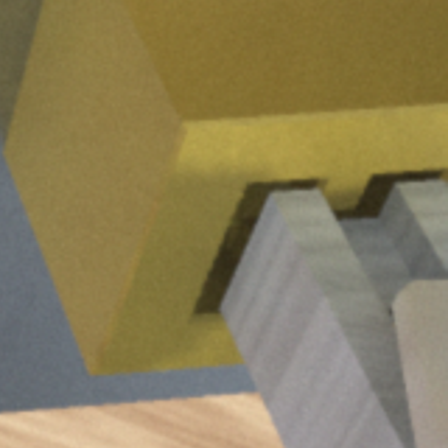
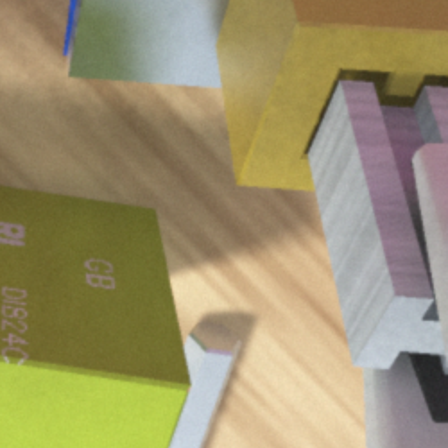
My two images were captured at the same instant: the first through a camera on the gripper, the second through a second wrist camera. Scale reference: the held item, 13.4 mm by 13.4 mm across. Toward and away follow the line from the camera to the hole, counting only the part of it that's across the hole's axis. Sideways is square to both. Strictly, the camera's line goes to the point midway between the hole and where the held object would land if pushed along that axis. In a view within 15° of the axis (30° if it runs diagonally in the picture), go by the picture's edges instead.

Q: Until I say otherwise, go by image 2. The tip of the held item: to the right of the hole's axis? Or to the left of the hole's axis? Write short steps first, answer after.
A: Tip at (379, 123), hole at (387, 120)
Gap along the axis ≈ 0.2 mm
Pushed straight in, it lands at (379, 122)
Its miss has a component of 7.7 px to the left
Scale that way ≈ 9.02 px/mm
Offset = 7.7 / 9.02 = 0.9 mm
Answer: left
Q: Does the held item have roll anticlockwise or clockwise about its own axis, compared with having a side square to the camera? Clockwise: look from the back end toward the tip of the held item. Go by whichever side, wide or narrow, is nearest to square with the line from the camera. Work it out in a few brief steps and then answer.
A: Across its tip, its midline runs from (323, 119) to (436, 127)
Square to the camera, that would run from (322, 136) to (439, 109)
So it's rolled about 27° clockwise
Answer: clockwise
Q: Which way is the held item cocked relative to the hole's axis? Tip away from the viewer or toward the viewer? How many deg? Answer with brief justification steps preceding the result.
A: If it were straight, the held item would be seen about 49° from end-on
It's seen about 49° from end-on
Its back end leans 49 - 49 = 0°
Answer: 0°
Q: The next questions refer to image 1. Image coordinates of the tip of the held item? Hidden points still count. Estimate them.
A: (328, 246)
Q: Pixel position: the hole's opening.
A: (315, 248)
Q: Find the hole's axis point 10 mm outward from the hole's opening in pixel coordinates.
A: (368, 348)
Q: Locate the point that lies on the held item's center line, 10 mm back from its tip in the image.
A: (381, 346)
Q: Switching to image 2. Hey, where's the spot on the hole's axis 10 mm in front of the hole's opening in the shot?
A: (405, 184)
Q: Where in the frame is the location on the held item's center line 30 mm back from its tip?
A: (439, 335)
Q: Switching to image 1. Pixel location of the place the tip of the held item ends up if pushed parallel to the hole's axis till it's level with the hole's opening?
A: (327, 244)
